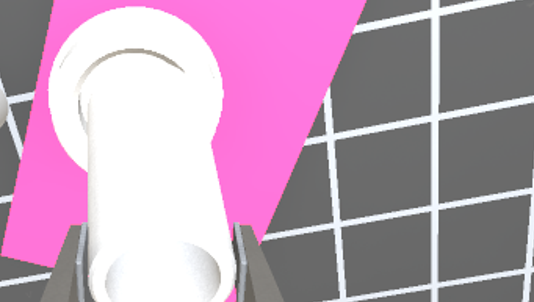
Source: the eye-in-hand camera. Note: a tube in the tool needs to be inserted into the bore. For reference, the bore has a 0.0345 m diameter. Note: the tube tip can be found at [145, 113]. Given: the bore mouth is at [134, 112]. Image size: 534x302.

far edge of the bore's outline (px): [133, 164]
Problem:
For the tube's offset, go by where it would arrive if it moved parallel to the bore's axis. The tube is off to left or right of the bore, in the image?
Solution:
Right
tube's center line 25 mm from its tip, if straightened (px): [144, 148]
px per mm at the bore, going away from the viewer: 3.2
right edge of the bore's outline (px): [192, 114]
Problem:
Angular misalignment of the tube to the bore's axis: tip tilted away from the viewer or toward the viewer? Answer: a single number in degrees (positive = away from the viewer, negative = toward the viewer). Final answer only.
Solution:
-11
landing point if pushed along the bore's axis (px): [145, 101]
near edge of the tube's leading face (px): [148, 60]
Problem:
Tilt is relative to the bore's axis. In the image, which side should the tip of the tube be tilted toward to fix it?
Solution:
Right
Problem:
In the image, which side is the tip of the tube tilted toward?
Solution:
Left
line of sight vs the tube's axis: 33°
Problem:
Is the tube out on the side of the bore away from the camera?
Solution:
No
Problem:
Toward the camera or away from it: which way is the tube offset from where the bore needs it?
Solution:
Toward
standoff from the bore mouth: 9.0 mm
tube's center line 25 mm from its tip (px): [150, 164]
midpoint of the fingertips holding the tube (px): [160, 241]
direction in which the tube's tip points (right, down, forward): [-0.06, -0.70, 0.71]
